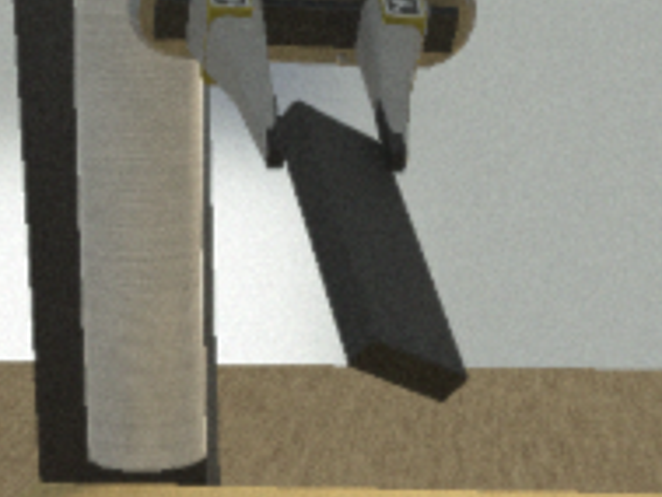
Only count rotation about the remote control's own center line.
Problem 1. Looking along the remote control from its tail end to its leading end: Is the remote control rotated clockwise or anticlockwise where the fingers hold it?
anticlockwise
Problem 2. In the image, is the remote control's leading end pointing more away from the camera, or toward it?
toward
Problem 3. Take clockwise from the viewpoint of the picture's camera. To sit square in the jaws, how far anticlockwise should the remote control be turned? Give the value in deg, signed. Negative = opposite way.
31
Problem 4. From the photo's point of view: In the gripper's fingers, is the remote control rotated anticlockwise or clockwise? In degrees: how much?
clockwise, 31 degrees
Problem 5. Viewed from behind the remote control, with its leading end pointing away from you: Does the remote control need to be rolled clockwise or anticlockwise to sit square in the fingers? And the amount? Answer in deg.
clockwise, 31 degrees
